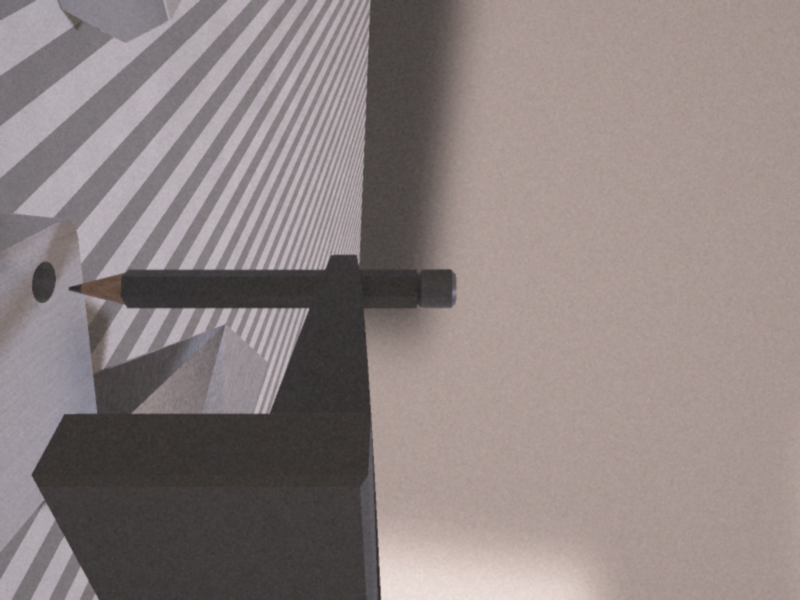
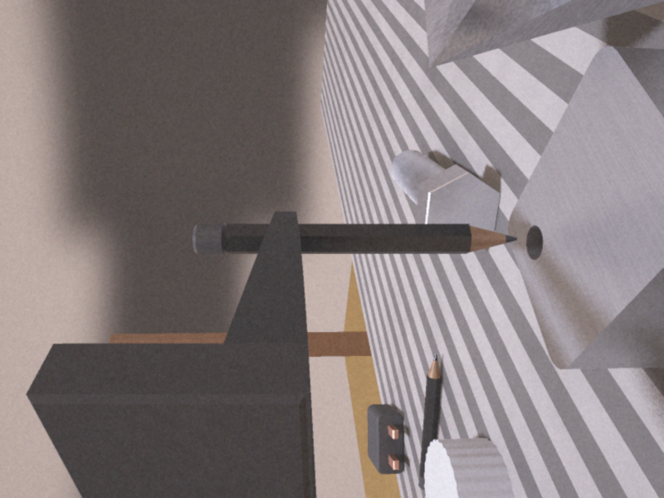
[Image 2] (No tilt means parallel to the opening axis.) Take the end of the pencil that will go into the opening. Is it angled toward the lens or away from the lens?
Toward the lens
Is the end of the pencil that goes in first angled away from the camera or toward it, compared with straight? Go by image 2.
toward
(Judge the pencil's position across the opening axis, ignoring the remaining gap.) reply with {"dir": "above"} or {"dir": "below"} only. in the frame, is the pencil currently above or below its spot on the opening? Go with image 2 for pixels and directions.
{"dir": "above"}
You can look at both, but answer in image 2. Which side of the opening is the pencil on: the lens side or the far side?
the lens side
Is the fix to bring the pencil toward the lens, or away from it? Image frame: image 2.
Away from the lens, 0.6 mm.
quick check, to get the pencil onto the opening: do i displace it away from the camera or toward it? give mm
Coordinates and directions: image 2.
away from the camera, 0.6 mm
